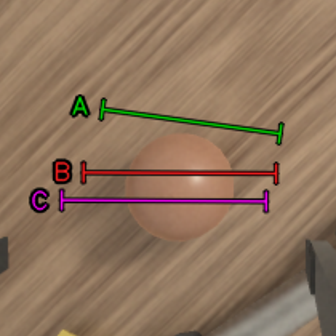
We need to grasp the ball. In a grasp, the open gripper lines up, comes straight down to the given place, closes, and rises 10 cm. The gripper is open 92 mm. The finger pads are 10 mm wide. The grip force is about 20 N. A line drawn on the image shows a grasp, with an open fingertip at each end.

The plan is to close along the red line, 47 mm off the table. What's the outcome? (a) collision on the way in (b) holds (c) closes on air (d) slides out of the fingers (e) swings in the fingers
d
